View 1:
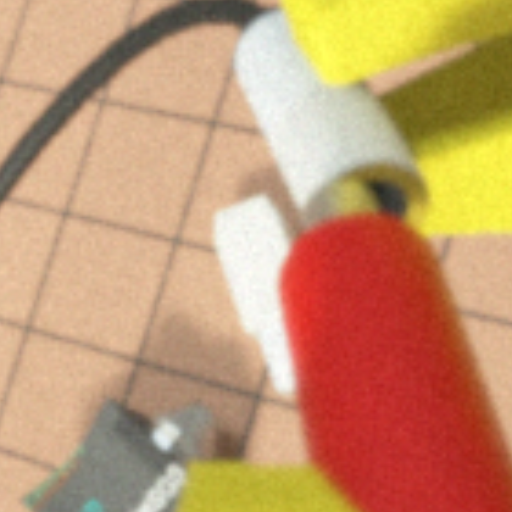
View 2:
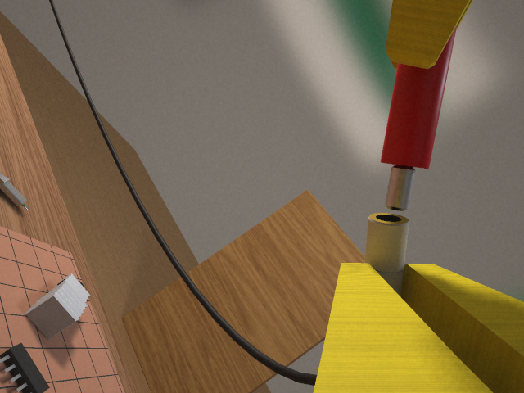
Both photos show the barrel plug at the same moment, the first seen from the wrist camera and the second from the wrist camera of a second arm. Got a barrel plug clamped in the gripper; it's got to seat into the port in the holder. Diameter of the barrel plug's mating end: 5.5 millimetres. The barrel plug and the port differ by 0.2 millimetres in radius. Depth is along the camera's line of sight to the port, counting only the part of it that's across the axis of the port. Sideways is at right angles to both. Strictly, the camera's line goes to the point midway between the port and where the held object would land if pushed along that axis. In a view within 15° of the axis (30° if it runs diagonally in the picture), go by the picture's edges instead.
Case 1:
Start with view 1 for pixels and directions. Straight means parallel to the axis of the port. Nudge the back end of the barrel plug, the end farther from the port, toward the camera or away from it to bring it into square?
Away from it
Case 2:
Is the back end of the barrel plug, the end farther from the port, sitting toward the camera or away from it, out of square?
Toward the camera
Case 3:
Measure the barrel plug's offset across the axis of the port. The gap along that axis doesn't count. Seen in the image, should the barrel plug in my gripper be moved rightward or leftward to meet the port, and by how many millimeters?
Rightward, 2.0 mm
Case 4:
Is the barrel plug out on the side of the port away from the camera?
No
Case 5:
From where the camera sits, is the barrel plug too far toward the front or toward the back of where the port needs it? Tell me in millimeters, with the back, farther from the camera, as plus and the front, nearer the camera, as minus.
-2.8 mm
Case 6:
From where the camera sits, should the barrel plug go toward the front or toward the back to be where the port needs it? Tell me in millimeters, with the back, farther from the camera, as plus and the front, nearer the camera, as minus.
+2.8 mm
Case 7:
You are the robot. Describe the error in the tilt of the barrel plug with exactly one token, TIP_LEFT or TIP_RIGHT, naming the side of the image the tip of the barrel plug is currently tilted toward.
TIP_RIGHT
